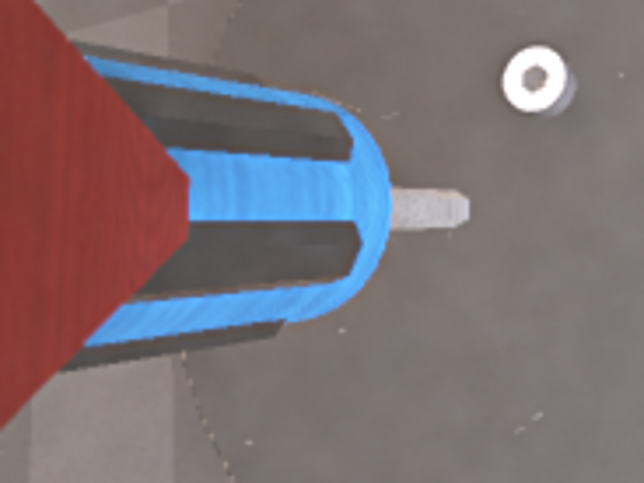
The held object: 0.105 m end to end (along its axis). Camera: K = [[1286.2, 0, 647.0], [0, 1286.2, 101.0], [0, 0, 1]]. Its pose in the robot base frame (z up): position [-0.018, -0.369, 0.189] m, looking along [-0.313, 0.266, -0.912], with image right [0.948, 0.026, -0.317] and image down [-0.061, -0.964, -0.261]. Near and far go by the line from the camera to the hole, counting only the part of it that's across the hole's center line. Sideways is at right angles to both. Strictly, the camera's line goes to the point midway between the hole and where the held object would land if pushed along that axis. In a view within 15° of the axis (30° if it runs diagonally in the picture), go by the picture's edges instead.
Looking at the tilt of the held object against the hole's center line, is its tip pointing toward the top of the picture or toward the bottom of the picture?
up
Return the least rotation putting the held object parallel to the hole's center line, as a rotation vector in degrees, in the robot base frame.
[-10, -3, 0]
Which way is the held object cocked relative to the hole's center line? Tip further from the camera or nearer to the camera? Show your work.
Tip at (455, 209)
50 mm back along its center line: (228, 206)
If it were straight, that would be at (209, 109)
The difference has a component of 58.3 px nearer to the camera
At about 8.82 px/mm, that's 58.3 / 8.82 = 6.6 mm
Its back end leans asin(6.6 / 50) = 8° that way, so its tip points further from the camera
=> further
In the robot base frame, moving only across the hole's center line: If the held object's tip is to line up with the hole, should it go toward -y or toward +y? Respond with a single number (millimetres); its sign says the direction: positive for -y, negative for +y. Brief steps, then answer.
Move toward the bottom of the picture ≈ -20.3 mm, along [-0.48, -0.88, 0.00]
Move further from the camera ≈ 5.7 mm, along [-0.88, 0.48, 0.00]
y: -20.3 × -0.88 + 5.7 × 0.48 = 20.6 mm
=> -20.6
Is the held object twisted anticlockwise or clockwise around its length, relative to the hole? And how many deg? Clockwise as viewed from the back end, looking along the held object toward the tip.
Can't tell exactly from this view: probably between 6° clockwise and 22° anticlockwise. I'd look again from closer, or from another side.
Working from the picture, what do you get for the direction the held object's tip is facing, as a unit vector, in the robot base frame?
[-0.05, 0.18, -0.98]
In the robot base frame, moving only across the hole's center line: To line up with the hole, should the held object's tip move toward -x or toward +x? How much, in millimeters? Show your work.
Move toward the bottom of the picture ≈ -20.3 mm, along [-0.48, -0.88, 0.00]
Move further from the camera ≈ 5.7 mm, along [-0.88, 0.48, 0.00]
x: -20.3 × -0.48 + 5.7 × -0.88 = 4.7 mm
=> 4.7 mm +x
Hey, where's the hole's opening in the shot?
(534, 78)
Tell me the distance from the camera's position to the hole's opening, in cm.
18.0 cm
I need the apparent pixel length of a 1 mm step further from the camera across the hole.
6.3
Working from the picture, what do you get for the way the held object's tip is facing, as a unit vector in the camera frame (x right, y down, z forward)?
[0.27, 0.09, 0.96]
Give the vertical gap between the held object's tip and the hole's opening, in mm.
12.0
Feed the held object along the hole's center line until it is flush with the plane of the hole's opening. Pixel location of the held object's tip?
(495, 225)
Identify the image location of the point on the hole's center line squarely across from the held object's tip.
(497, 53)
